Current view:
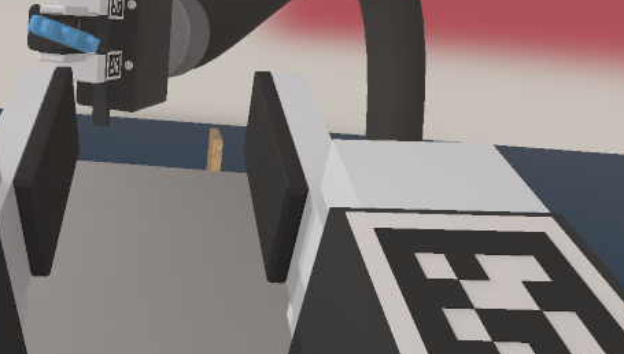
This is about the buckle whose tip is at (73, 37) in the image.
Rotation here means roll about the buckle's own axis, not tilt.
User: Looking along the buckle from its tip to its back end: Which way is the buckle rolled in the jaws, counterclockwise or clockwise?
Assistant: Clockwise

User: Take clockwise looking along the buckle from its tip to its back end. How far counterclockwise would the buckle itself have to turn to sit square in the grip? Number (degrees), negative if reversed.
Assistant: 18
